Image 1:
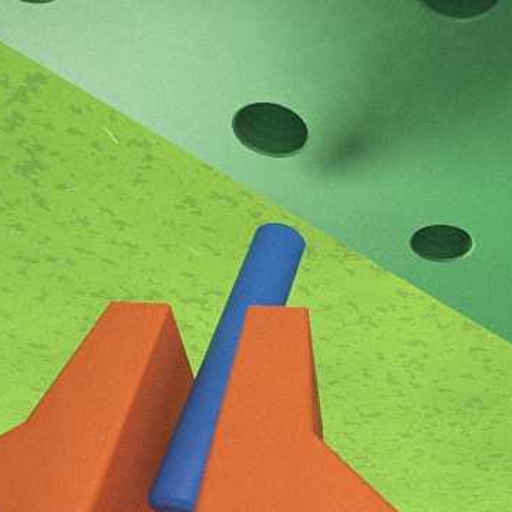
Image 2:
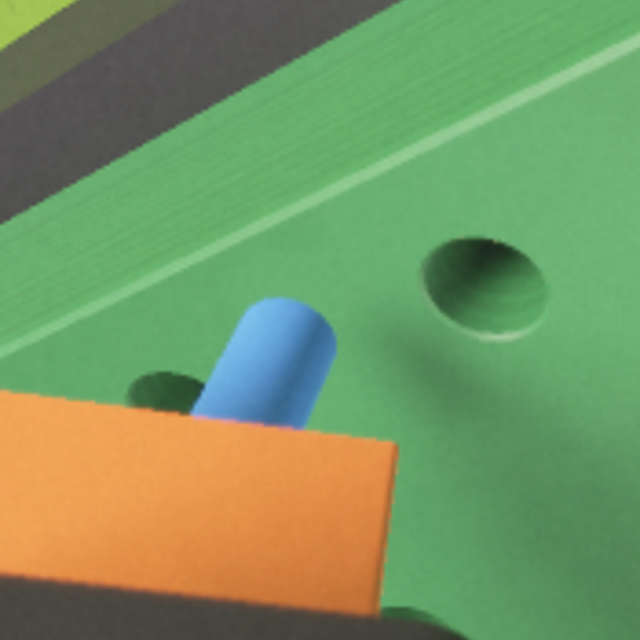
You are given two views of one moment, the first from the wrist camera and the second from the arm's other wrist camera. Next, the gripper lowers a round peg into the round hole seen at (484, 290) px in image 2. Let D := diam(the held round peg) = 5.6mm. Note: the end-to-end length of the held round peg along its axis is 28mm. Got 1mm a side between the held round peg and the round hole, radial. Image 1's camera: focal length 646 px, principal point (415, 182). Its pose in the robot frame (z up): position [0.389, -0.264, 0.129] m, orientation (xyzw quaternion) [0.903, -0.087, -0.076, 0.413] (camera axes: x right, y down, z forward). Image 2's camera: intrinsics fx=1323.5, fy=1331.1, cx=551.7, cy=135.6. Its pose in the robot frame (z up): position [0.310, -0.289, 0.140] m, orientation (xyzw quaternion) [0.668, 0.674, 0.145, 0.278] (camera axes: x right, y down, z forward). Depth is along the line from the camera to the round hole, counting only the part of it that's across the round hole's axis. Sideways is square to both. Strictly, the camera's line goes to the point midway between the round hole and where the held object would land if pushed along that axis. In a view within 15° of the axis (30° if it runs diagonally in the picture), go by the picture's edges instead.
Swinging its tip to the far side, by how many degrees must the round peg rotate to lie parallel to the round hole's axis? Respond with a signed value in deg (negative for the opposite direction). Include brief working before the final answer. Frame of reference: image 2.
If it were straight, the round peg would be seen about 48° from end-on
It's seen about 43° from end-on
Its back end leans 48 - 43 = 5° to the near side, so its tip points to the far side
Answer: -5
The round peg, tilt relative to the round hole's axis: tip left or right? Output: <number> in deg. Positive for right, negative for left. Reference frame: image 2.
-1
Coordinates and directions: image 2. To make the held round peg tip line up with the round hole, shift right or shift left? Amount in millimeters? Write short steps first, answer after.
Tip at (291, 333), round hole at (484, 290)
Gap along the axis ≈ 6.4 mm
Pushed straight in, it lands at (327, 260)
Its miss has a component of 156.8 px left
Scale that way ≈ 16.83 px/mm
Offset = 156.8 / 16.83 = 9.3 mm
Answer: Right, 9.3 mm
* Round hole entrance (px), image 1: (271, 131)
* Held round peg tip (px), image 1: (281, 236)
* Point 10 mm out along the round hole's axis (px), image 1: (248, 207)
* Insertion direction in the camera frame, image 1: [0.07, -0.76, 0.65]
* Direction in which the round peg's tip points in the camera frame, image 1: [0.16, -0.73, 0.66]
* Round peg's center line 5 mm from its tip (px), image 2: (262, 392)
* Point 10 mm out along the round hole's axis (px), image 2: (442, 415)
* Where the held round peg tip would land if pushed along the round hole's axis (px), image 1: (292, 191)
